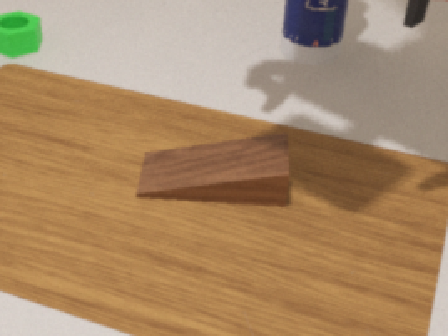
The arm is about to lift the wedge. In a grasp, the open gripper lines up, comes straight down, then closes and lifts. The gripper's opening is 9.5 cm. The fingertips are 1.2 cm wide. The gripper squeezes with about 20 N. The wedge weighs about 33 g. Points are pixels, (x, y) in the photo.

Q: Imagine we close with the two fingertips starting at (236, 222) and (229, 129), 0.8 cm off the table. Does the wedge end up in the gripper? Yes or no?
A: Yes
